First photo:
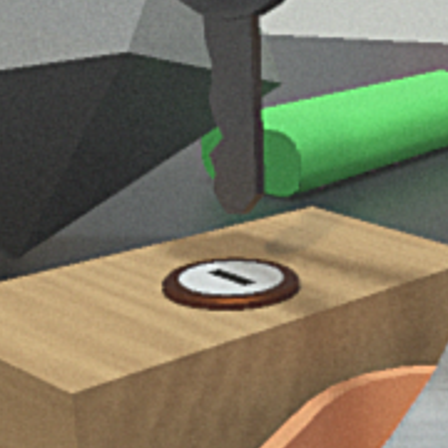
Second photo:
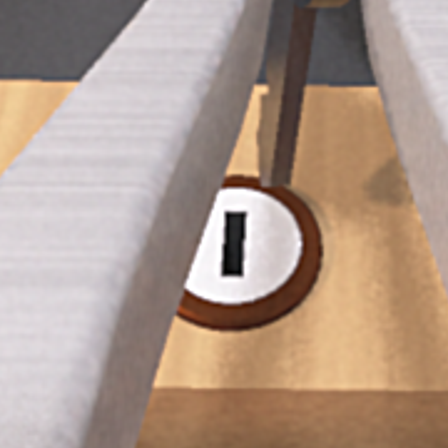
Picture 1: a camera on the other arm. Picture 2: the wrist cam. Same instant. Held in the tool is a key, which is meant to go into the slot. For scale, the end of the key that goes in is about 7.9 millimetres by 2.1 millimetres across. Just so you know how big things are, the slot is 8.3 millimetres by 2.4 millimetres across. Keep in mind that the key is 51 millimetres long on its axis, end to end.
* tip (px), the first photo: (237, 213)
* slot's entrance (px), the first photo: (231, 277)
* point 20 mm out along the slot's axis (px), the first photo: (224, 133)
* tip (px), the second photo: (269, 176)
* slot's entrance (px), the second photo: (233, 243)
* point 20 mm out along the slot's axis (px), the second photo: (228, 117)
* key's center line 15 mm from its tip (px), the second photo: (284, 66)
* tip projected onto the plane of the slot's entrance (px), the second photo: (270, 223)
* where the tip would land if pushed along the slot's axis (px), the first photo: (240, 267)
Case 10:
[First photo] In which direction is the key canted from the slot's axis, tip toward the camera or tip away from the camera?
toward
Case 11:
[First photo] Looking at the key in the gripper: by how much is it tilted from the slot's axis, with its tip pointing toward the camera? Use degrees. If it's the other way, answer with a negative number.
8
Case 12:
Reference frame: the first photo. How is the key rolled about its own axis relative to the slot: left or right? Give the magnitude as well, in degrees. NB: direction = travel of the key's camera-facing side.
12 degrees right
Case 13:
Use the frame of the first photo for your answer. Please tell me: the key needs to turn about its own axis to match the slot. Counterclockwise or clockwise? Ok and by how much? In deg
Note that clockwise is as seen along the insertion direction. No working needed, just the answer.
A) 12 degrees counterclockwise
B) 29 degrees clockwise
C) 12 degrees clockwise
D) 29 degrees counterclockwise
C
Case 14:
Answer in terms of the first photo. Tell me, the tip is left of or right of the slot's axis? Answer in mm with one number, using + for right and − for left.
1.3
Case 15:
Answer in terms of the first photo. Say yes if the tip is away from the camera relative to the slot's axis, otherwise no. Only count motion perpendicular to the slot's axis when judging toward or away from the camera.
yes
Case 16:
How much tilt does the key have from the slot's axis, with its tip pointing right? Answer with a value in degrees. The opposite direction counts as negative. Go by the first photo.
-1
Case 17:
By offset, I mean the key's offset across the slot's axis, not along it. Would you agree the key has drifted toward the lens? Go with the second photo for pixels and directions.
No
